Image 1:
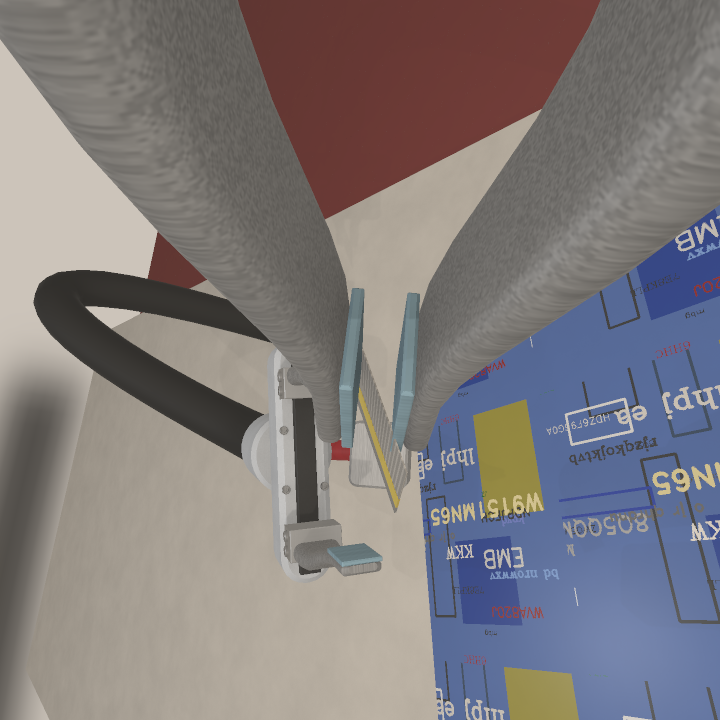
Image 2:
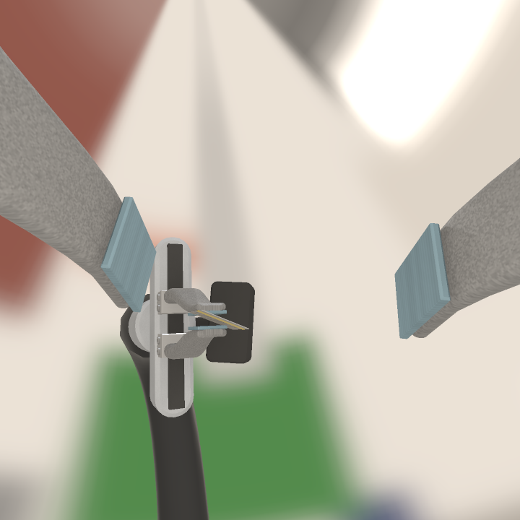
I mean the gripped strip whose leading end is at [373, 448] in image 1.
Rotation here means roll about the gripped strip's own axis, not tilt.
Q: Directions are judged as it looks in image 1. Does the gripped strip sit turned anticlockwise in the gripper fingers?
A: Yes
